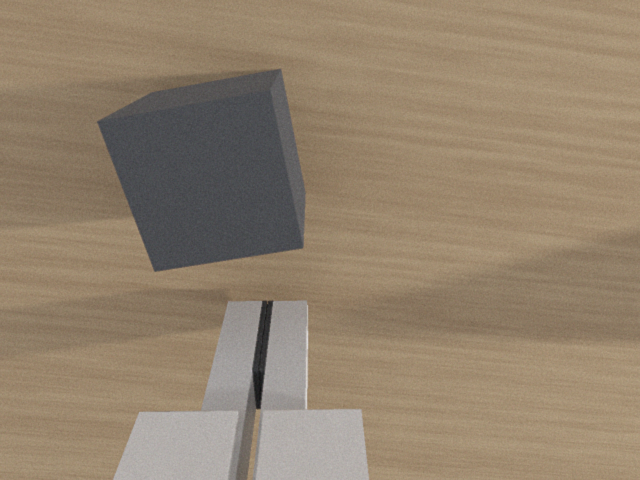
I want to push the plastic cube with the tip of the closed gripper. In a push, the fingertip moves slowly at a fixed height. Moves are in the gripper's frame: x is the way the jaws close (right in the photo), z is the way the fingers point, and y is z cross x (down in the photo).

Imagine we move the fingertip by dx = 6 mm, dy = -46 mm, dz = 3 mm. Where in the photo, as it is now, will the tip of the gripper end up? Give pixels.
(283, 156)

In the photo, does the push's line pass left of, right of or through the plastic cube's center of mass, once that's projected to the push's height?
Right of it

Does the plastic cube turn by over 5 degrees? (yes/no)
yes

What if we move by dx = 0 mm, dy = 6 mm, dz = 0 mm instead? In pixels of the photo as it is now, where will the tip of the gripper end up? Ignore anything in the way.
(270, 335)
